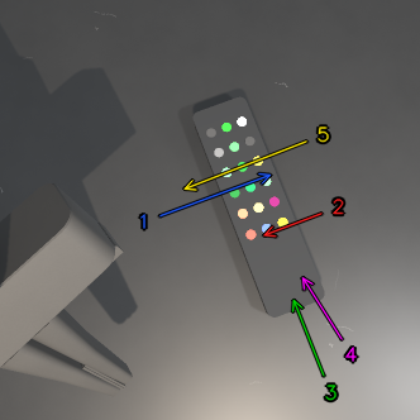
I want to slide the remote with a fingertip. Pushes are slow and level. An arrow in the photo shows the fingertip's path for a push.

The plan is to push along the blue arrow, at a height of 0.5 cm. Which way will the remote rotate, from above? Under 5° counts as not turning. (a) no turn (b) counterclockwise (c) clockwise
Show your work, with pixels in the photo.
The push goes from [159, 215] to [269, 175].
In the photo, it goes mostly right.
The center of mass is at [255, 204].
The push's line passes above the center of mass.
Pushing right, above the center of mass, turns it clockwise.
Answer: c
